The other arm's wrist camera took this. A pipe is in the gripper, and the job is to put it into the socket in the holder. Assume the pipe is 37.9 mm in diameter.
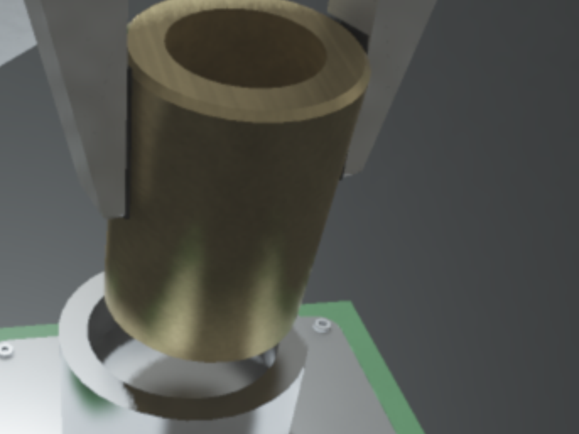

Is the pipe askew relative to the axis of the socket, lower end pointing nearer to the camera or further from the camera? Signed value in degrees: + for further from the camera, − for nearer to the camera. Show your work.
If it were straight, the pipe would be seen about 52° from end-on
It's seen about 47° from end-on
Its back end leans 52 - 47 = 5° nearer to the camera, so its lower end points further from the camera
Final answer: +5
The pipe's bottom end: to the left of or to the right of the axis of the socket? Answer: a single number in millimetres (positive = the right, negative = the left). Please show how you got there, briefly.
Lower end at (200, 289), socket at (182, 330)
Gap along the axis ≈ 9.8 mm
Pushed straight in, it lands at (196, 328)
Its miss has a component of 13.8 px to the right
Scale that way ≈ 4.99 px/mm
Offset = 13.8 / 4.99 = 2.8 mm
Final answer: +2.8
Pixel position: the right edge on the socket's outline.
(279, 340)
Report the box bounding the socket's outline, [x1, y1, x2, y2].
[86, 272, 278, 398]
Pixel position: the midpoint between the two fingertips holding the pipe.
(221, 183)
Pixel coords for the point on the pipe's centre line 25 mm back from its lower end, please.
(220, 184)
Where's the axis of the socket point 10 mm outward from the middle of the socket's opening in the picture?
(186, 290)
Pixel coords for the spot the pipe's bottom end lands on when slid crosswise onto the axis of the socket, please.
(186, 291)
